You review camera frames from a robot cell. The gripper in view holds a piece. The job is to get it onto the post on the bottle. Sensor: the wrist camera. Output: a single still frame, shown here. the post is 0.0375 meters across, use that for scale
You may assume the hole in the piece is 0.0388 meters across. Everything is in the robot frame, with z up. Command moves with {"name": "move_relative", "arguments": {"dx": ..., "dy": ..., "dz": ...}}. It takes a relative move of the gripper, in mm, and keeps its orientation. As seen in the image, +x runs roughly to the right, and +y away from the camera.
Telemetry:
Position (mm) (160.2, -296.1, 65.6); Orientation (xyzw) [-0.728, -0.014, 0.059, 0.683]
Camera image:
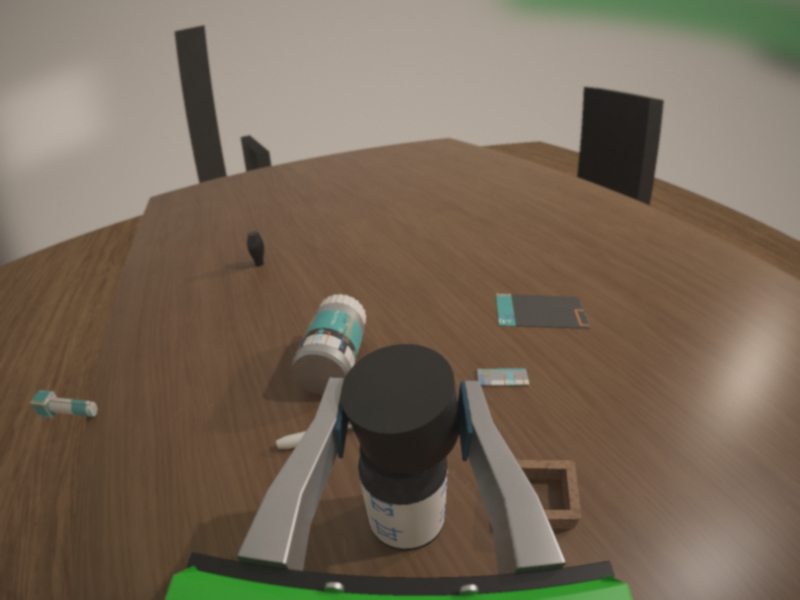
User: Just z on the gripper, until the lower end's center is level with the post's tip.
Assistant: {"name": "move_relative", "arguments": {"dx": 0.0, "dy": 0.0, "dz": -12.1}}
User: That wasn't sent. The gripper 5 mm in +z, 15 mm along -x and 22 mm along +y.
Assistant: {"name": "move_relative", "arguments": {"dx": -15.0, "dy": 22.0, "dz": 5.0}}
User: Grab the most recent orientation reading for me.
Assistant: [-0.728, -0.014, 0.059, 0.683]
